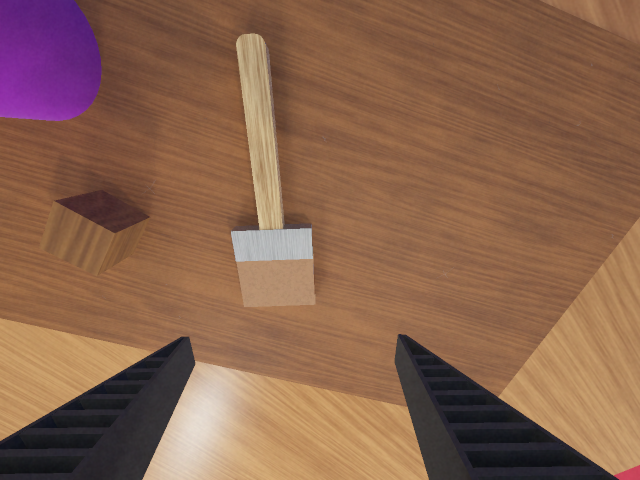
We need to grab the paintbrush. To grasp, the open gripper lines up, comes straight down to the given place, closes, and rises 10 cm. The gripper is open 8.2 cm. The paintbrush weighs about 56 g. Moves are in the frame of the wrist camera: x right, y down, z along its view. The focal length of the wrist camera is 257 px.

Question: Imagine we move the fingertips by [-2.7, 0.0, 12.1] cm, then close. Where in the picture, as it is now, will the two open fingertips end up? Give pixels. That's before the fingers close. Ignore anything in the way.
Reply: [230, 290] and [323, 289]

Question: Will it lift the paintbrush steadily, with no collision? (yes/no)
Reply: yes

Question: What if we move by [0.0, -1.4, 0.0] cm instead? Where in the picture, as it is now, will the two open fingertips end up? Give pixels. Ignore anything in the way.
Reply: [192, 315] and [396, 313]

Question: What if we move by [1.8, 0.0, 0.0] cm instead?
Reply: [237, 350] and [440, 348]
